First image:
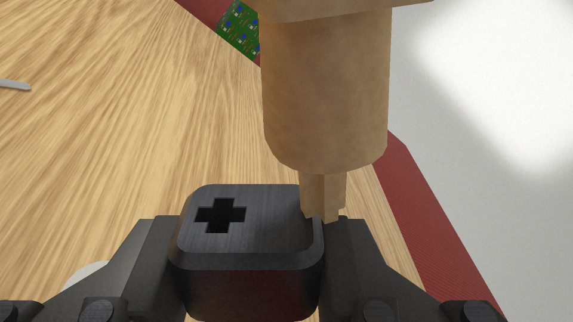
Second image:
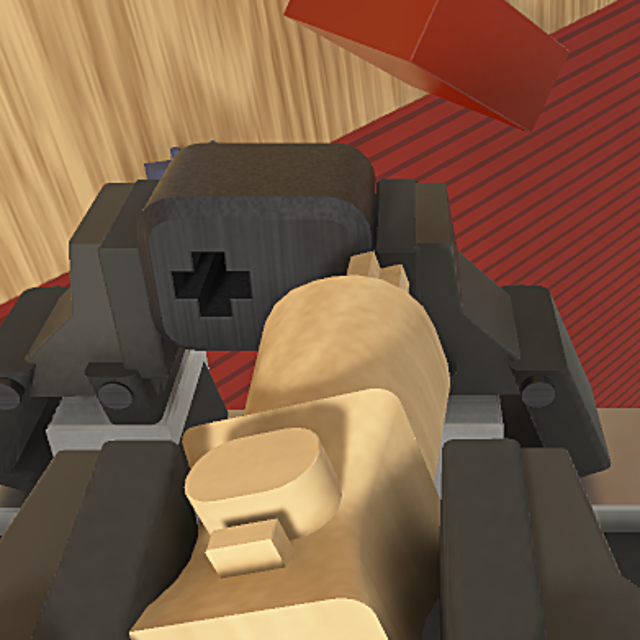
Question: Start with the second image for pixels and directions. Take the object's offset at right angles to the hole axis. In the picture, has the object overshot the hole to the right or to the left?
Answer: It has overshot to the right.
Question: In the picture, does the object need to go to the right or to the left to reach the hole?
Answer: It needs to go to the left.
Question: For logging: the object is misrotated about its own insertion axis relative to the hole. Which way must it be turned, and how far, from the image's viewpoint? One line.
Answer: clockwise 18 degrees
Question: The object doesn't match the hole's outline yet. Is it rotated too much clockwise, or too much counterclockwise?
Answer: It's rotated too much counterclockwise.
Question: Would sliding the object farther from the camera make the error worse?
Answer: No
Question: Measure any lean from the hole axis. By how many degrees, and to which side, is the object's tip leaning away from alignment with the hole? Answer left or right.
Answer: 4 degrees, right
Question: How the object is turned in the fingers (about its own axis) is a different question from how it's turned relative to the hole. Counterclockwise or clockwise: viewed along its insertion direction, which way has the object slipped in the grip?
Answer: It has slipped counterclockwise in the grip.
